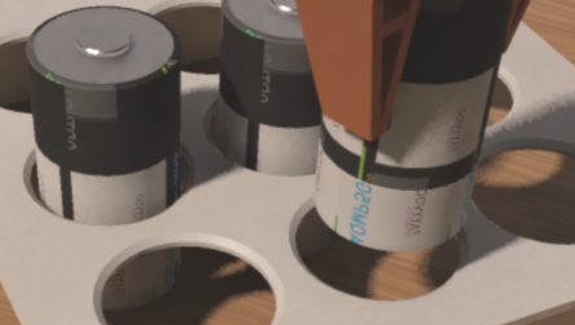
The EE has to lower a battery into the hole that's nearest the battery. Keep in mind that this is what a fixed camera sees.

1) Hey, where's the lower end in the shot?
(390, 202)

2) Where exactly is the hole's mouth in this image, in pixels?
(378, 238)

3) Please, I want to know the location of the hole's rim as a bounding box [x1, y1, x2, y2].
[296, 186, 461, 296]

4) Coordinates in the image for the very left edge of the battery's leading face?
(314, 191)

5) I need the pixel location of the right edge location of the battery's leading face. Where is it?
(467, 213)

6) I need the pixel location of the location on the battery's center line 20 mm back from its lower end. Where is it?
(406, 103)

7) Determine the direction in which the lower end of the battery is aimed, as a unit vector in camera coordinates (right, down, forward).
[-0.04, 0.72, 0.70]

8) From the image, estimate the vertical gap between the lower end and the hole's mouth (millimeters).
8

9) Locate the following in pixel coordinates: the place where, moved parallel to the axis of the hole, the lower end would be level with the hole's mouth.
(384, 239)

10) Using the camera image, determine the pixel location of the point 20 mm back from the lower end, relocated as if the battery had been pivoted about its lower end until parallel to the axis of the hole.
(406, 103)

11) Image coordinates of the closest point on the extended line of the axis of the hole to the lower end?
(384, 201)

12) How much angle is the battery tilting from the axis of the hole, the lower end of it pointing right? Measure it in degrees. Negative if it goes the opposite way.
0

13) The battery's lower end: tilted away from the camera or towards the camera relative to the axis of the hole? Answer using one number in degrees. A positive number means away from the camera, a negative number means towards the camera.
0

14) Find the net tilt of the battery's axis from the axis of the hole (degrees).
0
